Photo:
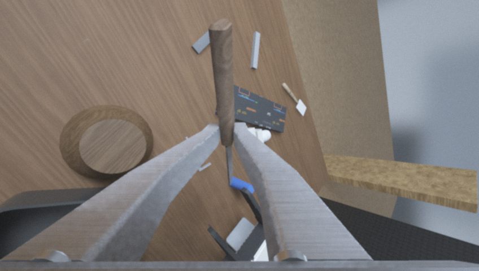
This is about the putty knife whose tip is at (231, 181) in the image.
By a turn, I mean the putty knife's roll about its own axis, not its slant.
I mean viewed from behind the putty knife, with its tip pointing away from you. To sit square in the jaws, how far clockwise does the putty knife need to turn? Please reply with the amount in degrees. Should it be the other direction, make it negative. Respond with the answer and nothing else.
-11
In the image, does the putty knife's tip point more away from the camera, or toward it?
away
